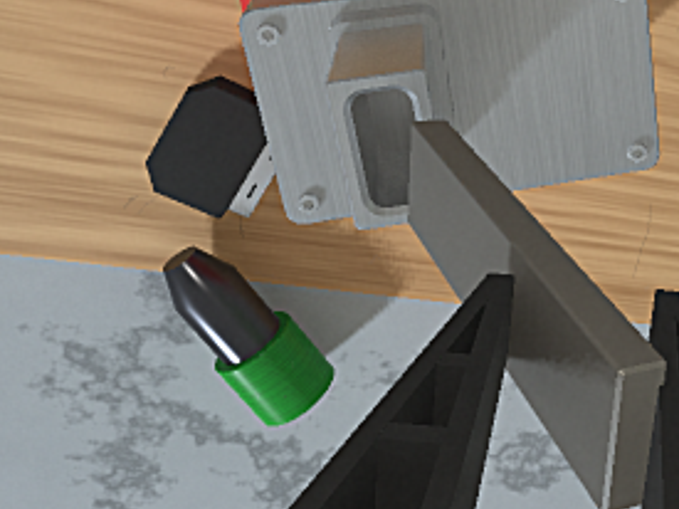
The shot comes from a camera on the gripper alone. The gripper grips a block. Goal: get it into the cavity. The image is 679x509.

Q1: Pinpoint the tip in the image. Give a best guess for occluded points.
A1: [426, 171]

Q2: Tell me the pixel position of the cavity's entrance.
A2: [390, 152]

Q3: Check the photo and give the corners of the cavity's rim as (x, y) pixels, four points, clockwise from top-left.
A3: [347, 97], [409, 89], [430, 203], [371, 213]

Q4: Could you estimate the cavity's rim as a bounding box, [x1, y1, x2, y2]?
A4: [347, 89, 430, 213]

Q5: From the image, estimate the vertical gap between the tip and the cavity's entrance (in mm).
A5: 18.2

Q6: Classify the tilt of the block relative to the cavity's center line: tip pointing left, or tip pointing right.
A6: left

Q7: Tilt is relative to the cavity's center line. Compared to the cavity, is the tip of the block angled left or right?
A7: Left.

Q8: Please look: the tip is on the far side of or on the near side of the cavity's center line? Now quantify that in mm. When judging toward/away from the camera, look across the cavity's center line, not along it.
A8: 4.9 mm to the near side

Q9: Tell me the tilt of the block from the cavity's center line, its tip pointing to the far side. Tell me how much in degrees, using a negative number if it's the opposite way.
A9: 3

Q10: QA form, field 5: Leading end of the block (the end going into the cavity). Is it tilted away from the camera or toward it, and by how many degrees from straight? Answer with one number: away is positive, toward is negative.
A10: 3°

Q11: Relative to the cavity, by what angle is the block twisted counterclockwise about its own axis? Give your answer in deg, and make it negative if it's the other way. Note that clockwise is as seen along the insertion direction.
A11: -12
